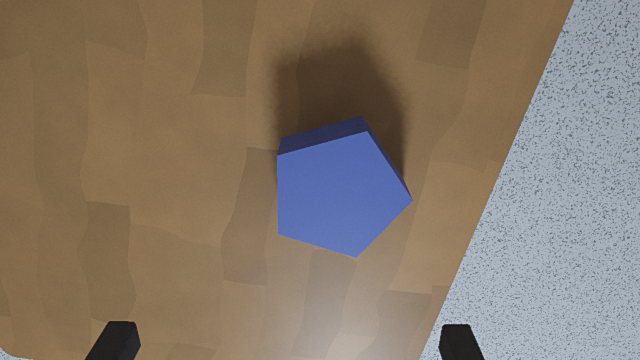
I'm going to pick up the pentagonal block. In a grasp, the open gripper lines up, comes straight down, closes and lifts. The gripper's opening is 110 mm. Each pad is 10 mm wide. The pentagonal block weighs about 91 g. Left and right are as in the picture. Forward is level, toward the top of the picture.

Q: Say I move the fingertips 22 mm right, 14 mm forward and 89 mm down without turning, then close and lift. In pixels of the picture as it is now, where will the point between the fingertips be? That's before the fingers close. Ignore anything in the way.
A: (340, 190)

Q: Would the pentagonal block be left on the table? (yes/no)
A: no
